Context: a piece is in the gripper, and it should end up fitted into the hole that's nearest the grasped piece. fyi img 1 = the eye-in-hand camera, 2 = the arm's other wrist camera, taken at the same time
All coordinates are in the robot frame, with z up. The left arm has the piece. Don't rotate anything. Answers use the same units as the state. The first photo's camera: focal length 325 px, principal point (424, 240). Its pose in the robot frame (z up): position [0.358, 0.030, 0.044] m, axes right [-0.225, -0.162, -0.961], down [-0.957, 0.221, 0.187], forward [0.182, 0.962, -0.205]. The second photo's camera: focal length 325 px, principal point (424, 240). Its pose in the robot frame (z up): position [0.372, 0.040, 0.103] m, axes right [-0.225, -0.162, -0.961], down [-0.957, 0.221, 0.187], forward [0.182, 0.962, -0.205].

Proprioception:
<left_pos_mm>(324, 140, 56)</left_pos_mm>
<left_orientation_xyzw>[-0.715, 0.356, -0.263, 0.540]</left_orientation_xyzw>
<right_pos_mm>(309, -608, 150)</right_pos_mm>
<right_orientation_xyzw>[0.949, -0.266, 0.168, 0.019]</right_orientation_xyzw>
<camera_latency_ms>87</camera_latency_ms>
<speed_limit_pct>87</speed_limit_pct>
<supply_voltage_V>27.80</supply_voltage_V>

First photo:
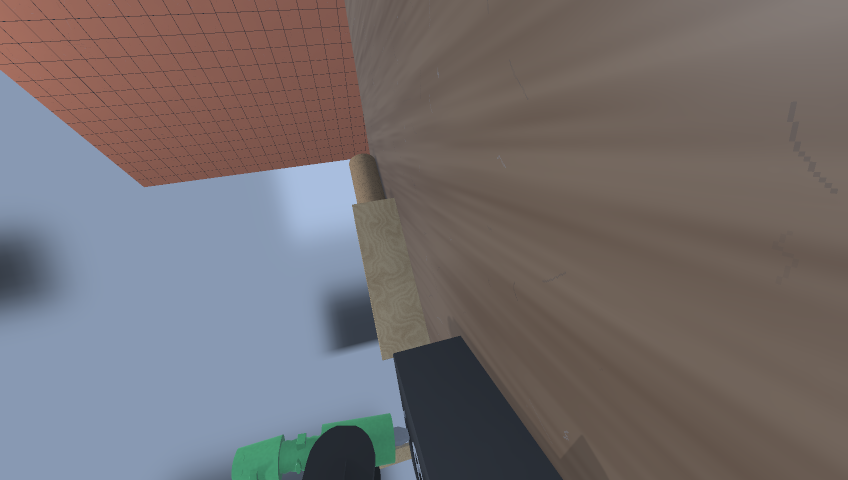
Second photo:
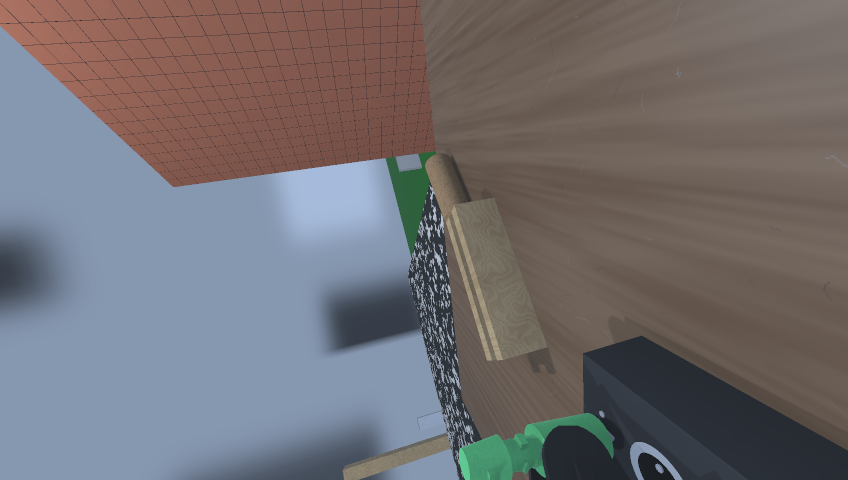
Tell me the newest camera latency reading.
87 ms
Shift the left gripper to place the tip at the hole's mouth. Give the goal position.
(326, 143, 56)
